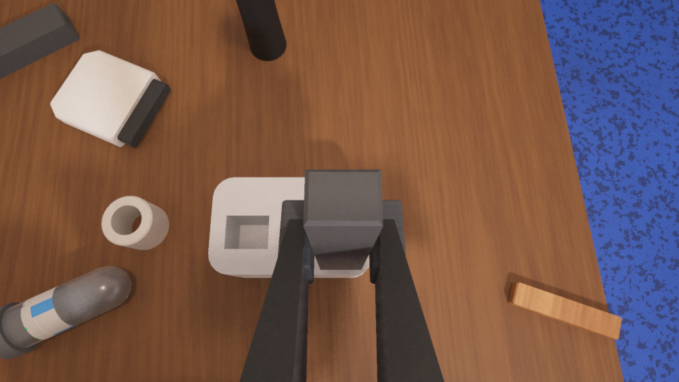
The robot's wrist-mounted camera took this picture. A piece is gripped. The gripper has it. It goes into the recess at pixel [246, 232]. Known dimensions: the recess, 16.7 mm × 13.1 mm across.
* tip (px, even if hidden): (340, 254)
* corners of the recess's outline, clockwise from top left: (226, 215), (269, 215), (267, 249), (224, 248)
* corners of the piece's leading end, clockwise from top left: (323, 241), (358, 241), (358, 267), (322, 267)
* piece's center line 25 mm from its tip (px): (341, 242)
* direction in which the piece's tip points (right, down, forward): [-0.01, 0.29, 0.96]
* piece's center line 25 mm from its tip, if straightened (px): (340, 246)
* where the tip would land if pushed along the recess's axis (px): (340, 255)
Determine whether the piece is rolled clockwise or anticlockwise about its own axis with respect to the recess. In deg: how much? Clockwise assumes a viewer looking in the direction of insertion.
0 deg
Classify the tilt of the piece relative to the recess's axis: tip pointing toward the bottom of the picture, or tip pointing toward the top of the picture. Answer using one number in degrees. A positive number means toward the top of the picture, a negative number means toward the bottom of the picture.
-3
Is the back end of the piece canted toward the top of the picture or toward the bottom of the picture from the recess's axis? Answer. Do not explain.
up
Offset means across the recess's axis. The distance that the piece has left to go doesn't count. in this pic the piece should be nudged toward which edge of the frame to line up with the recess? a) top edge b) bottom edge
a
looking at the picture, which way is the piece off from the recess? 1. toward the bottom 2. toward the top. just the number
1
